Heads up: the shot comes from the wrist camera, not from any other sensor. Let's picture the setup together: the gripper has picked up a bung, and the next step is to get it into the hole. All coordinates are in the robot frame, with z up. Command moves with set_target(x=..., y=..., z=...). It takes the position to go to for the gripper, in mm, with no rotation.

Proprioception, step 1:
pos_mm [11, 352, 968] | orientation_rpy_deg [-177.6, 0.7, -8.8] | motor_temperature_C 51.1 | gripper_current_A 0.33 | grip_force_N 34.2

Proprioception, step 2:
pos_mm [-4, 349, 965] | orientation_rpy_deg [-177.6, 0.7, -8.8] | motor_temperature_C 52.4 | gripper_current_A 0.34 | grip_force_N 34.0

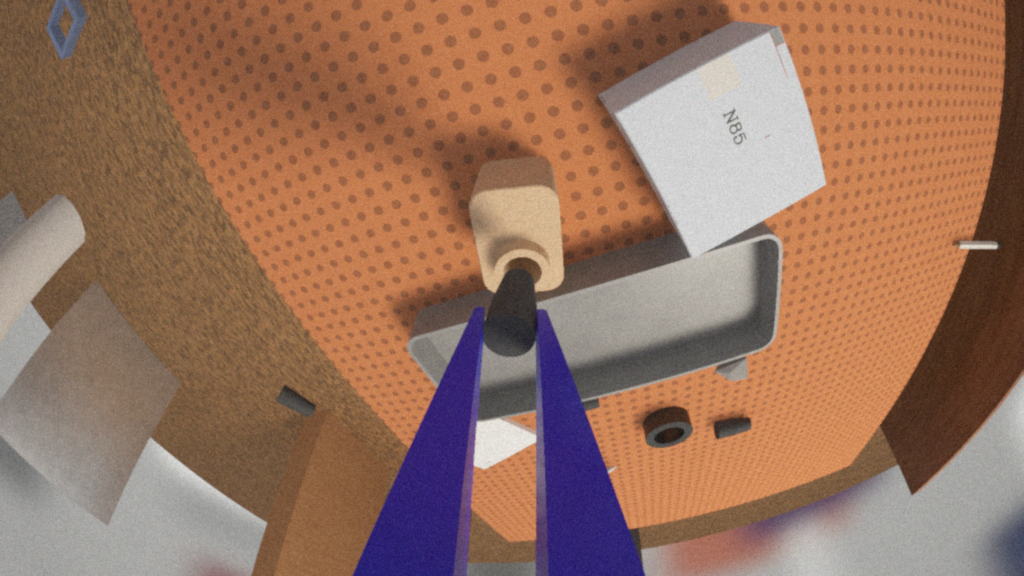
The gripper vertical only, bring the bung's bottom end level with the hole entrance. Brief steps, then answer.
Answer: Now at [-4, 349, 965]
Move by [0, 0, -18]
x: -4 + 0 = -4
y: 349 + 0 = 349
z: 965 - 18 = 947
Answer: set_target(x=-4, y=349, z=947)
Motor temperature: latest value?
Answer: 52.4 C
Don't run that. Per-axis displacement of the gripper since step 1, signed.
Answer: [-15, -3, -3]
